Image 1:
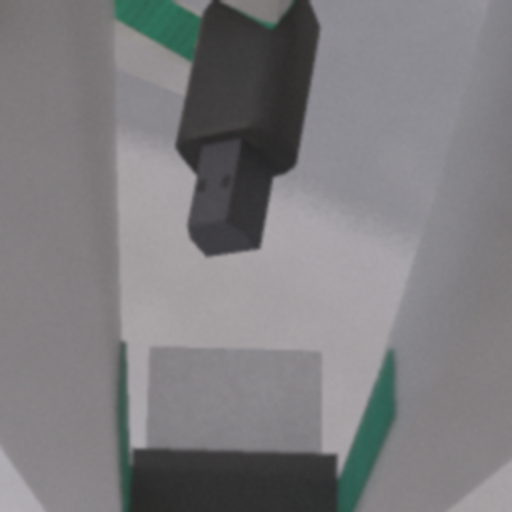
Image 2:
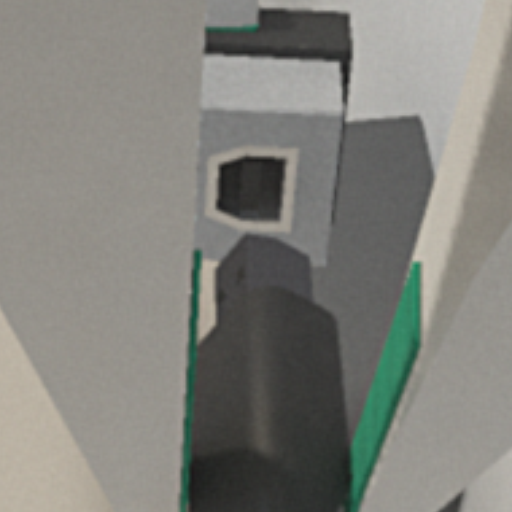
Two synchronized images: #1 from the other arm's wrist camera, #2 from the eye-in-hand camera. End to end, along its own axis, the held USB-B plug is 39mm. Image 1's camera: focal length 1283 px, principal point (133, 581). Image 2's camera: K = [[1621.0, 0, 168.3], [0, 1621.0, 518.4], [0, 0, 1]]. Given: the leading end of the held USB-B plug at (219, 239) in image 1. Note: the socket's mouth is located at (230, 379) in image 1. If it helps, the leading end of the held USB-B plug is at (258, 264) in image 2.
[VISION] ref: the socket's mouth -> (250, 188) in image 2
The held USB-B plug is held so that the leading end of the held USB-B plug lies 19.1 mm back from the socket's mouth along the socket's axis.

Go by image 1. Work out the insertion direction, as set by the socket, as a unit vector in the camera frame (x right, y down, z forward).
[-0.04, 0.97, -0.24]
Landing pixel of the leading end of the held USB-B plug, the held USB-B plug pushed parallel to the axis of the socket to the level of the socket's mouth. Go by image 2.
(258, 176)
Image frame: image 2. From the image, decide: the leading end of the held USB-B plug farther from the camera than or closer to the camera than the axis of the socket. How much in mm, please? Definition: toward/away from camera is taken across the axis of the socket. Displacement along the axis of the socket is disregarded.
2 mm closer
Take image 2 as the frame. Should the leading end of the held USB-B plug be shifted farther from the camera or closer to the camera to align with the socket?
Farther
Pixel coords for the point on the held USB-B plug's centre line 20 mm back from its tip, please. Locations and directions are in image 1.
(245, 105)
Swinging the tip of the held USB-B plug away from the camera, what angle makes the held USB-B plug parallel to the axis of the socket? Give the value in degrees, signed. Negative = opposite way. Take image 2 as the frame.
8.8
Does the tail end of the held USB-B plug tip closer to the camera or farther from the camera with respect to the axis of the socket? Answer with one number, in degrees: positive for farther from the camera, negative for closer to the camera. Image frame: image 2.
8.8
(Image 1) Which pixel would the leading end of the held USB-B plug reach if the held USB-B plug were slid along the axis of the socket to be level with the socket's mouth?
(216, 381)
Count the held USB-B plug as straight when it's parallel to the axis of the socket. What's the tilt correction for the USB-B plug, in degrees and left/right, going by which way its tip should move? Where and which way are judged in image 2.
1.6° right
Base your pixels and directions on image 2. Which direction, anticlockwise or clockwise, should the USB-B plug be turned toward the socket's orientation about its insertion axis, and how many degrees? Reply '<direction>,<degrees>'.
anticlockwise,31.1
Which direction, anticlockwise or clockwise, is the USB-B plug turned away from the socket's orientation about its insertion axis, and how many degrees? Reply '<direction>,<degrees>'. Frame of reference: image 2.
clockwise,31.1
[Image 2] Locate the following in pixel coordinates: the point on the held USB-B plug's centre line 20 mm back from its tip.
(264, 400)
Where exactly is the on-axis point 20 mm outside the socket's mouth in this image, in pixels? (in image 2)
(249, 282)
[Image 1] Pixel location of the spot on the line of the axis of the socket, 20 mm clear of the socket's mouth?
(233, 230)
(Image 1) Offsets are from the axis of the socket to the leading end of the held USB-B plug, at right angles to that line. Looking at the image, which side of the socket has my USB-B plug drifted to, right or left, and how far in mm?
Left, 2 mm
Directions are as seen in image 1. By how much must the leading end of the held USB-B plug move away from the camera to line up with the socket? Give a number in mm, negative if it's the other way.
-1
